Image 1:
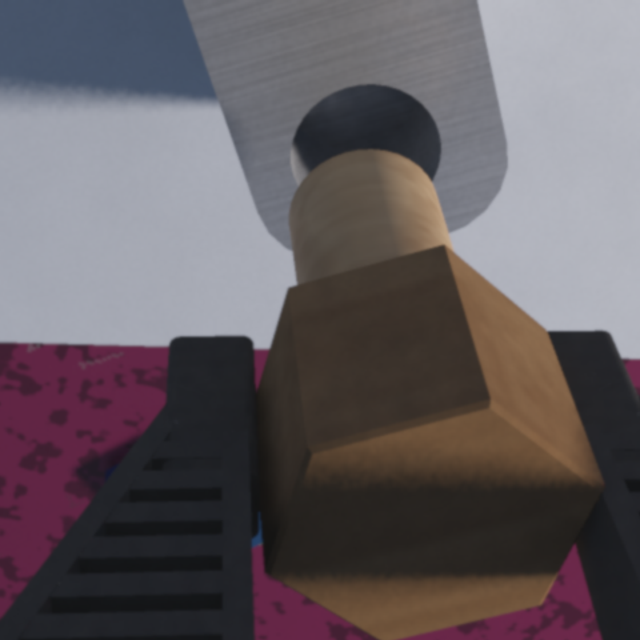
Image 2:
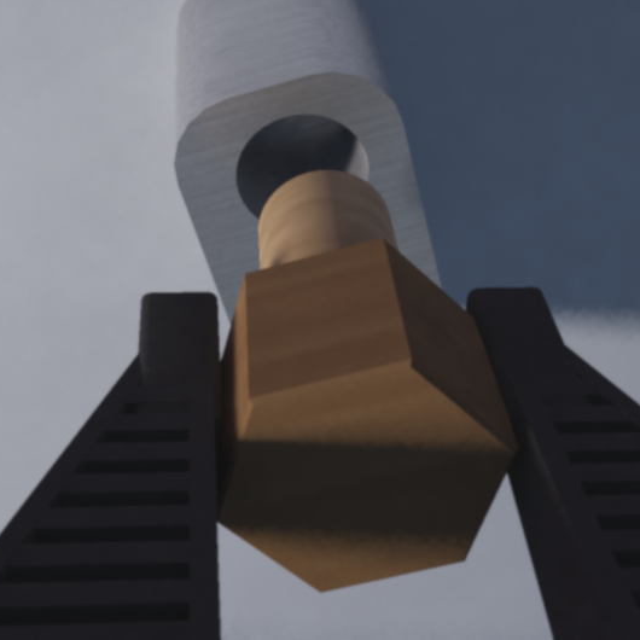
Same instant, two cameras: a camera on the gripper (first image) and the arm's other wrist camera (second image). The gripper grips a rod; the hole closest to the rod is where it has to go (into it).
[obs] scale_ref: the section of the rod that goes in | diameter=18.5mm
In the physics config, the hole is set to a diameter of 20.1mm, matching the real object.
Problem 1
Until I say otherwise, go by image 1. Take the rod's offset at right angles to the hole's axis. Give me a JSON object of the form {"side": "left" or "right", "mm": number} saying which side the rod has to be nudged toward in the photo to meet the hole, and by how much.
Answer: {"side": "right", "mm": 1.8}
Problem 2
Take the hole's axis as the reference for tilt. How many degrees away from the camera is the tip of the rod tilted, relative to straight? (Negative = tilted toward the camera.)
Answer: -3°
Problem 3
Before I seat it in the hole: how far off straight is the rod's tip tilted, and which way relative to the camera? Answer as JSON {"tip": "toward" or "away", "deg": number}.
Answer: {"tip": "toward", "deg": 3}
